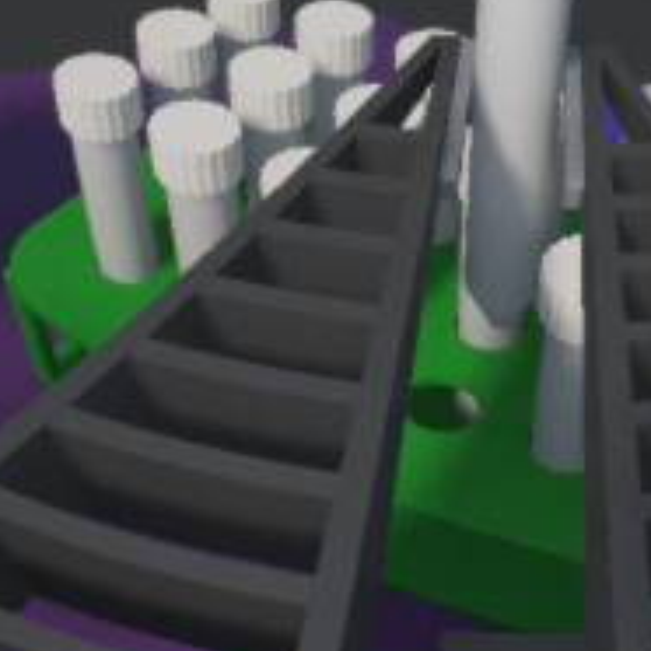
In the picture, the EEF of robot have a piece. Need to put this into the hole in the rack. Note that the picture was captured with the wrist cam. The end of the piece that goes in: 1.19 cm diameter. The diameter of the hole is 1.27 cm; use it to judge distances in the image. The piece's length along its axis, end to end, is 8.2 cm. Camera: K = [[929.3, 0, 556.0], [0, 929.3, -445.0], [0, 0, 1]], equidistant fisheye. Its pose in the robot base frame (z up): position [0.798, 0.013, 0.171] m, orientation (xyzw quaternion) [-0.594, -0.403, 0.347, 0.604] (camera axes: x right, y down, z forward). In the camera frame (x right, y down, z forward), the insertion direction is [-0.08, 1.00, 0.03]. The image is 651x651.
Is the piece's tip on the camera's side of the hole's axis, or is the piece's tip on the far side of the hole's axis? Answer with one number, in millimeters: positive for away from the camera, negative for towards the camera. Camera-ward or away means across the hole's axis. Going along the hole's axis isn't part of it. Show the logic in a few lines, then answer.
Leading end at x=499, y=322, hole at x=441, y=404
Gap along the axis ≈ 17.7 mm
Pushed straight in, it lands at x=495, y=383
Its miss has a component of 23.5 px away from the camera
Scale that way ≈ 4.29 px/mm
Offset = 23.5 / 4.29 = 5.5 mm
Answer: +5.5
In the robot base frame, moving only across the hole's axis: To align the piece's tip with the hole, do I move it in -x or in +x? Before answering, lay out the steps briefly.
Move right ≈ -8.6 mm, along [0.40, 0.91, 0.00]
Move away from the camera ≈ -5.5 mm, along [-0.91, 0.40, 0.00]
x: -8.6 × 0.4 + -5.5 × -0.91 = 1.6 mm
Answer: +x
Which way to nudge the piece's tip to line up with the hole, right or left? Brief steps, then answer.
Leading end at x=499, y=322, hole at x=441, y=404
Gap along the axis ≈ 17.7 mm
Pushed straight in, it lands at x=495, y=383
Its miss has a component of 52.6 px right
Scale that way ≈ 6.12 px/mm
Offset = 52.6 / 6.12 = 8.6 mm
Answer: Left
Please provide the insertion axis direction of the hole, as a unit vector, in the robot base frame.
[0.00, 0.00, -1.00]
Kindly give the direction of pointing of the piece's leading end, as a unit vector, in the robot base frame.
[0.00, 0.00, -1.00]
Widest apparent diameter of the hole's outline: 79 px
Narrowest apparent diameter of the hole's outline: 55 px
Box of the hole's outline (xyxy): [402, 376, 480, 432]
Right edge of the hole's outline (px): x=480, y=406
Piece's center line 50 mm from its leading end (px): x=518, y=85
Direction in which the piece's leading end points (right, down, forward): [-0.08, 1.00, 0.03]
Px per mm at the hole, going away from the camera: 4.4
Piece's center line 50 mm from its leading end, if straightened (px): x=518, y=85
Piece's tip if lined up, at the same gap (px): x=442, y=343
